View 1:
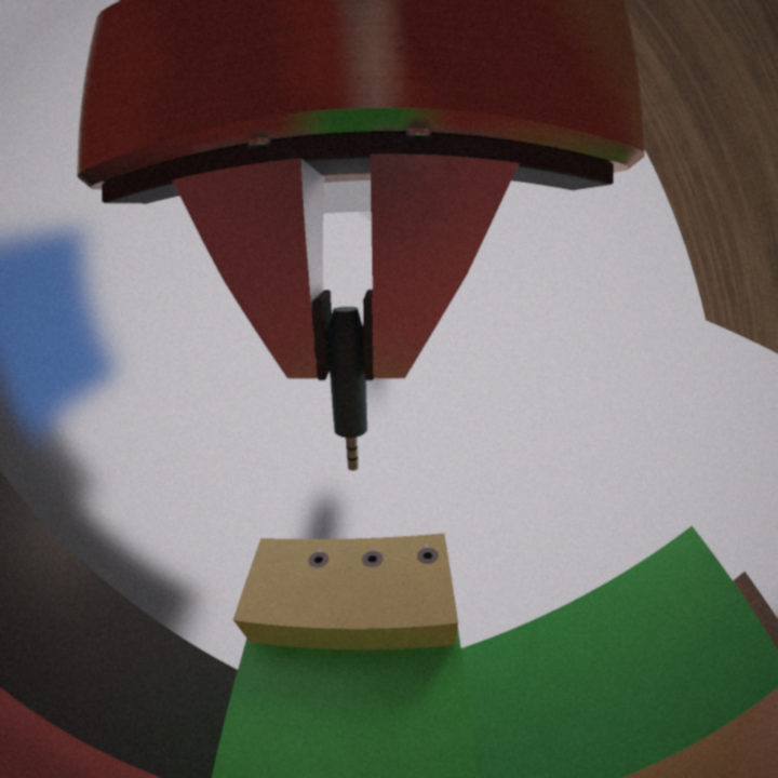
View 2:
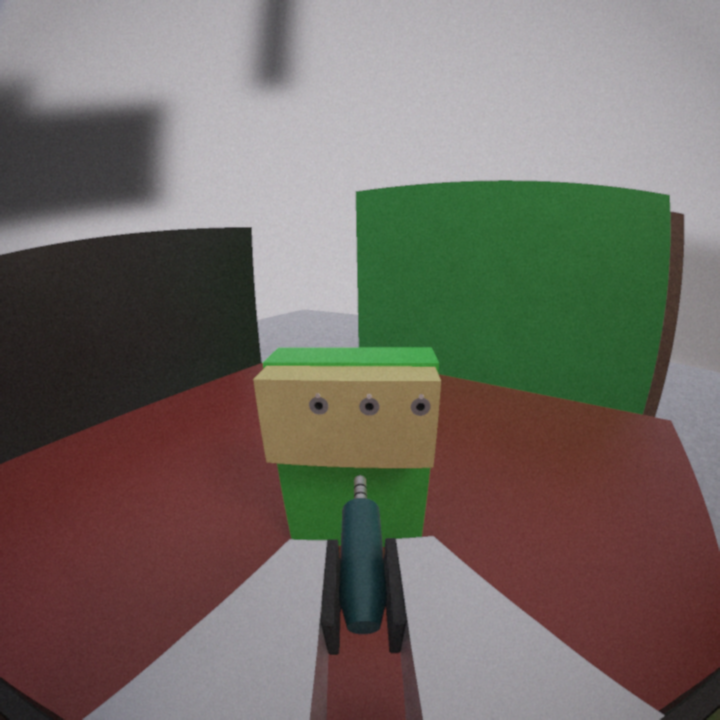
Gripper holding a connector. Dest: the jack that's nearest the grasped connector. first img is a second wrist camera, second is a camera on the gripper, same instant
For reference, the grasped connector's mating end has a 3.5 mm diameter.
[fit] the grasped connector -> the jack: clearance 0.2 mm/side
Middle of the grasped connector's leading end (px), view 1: (353, 468)
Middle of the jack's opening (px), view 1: (372, 558)
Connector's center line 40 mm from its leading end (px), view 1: (346, 340)
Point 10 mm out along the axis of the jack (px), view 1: (369, 542)
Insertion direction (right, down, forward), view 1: [0.08, 0.91, 0.41]
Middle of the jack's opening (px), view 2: (369, 406)
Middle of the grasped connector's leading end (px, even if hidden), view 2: (360, 479)
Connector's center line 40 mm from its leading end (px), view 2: (362, 593)
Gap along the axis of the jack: 4.56 cm
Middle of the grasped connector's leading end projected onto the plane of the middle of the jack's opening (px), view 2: (367, 410)
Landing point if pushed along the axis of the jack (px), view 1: (370, 562)

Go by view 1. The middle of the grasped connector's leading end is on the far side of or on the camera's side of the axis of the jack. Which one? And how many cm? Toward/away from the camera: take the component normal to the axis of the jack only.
Camera's side, 0.17 cm

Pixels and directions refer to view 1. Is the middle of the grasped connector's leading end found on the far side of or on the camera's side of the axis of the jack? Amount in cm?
Camera's side, 0.17 cm

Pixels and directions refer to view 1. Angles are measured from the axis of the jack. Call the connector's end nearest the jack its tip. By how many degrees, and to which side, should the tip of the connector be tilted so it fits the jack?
5° to the right

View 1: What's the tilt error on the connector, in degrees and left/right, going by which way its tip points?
5° left

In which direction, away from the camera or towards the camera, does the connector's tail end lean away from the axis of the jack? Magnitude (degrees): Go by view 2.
Towards, 1°

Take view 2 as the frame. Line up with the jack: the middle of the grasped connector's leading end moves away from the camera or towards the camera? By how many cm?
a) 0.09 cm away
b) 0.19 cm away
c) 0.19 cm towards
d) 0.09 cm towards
c
